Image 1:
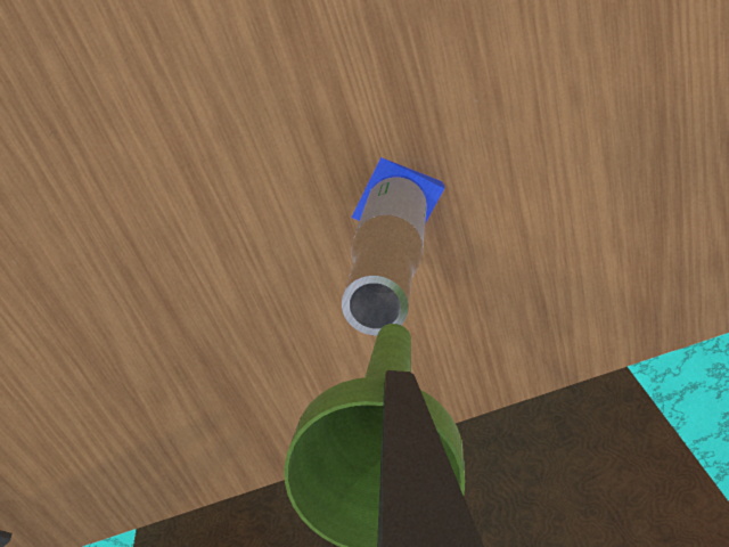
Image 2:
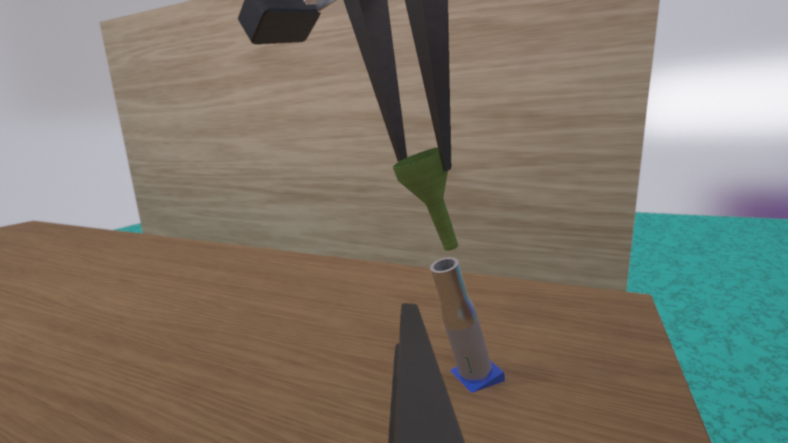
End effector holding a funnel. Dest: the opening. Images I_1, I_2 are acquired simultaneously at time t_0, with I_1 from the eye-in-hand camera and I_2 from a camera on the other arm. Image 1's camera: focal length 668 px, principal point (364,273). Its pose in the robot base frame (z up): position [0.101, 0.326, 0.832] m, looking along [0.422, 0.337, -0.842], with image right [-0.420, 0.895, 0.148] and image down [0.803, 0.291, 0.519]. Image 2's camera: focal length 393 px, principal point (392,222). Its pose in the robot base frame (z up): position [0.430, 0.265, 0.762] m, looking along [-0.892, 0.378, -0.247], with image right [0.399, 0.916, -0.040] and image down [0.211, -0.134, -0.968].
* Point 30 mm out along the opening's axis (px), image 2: (433,228)
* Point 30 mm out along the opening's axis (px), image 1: (363,356)
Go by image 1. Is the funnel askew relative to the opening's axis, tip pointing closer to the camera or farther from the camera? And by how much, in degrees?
5° farther
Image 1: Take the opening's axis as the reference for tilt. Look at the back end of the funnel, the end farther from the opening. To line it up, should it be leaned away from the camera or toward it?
Away
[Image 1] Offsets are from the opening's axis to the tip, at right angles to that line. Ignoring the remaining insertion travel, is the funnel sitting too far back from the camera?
Yes.
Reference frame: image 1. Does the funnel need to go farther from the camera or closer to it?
Closer to the camera, by 4.1 mm.
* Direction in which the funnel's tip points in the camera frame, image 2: [0.36, 0.89, 0.27]
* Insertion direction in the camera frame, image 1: [0.11, -0.41, 0.90]
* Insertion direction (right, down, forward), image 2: [0.30, 0.89, 0.34]
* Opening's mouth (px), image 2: (444,264)
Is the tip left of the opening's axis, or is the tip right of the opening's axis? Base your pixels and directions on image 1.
Right
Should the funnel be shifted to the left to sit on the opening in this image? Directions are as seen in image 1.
Yes
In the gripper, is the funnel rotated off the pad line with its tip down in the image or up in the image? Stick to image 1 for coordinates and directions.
Down
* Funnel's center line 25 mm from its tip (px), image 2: (440,216)
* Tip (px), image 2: (451,247)
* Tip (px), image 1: (394,339)
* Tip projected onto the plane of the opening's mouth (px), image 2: (455,260)
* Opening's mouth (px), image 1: (374,306)
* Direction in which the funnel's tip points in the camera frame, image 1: [0.10, -0.33, 0.94]
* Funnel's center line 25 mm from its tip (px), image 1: (388,378)
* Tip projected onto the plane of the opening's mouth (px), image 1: (396,321)
